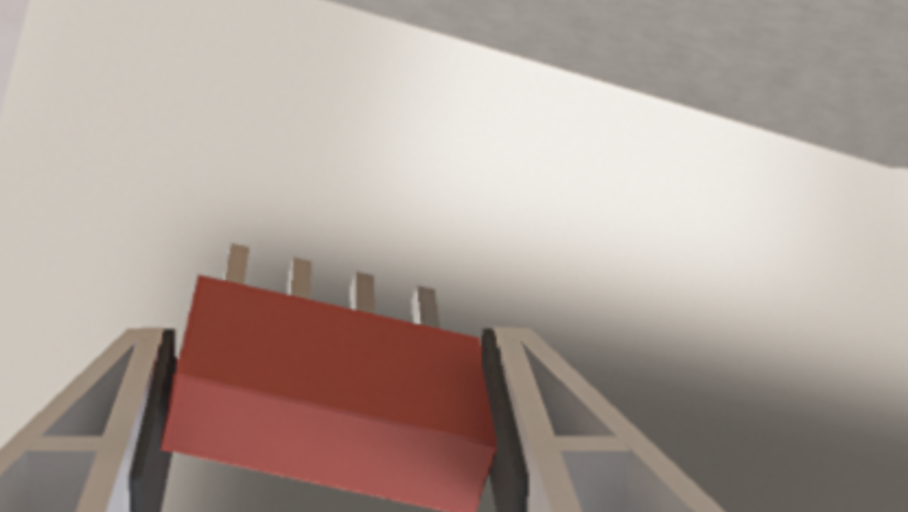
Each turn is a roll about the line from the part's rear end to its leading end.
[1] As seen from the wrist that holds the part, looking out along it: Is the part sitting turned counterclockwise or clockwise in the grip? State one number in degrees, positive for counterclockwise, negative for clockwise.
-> -14
